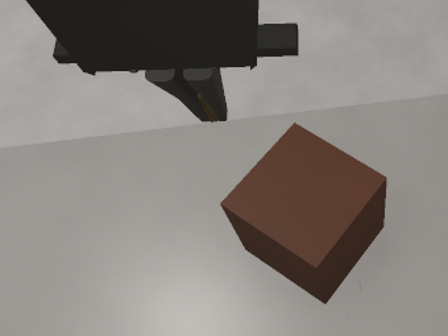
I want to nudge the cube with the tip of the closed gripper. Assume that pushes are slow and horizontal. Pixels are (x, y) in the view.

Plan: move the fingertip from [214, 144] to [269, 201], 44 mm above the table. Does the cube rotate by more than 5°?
Yes.
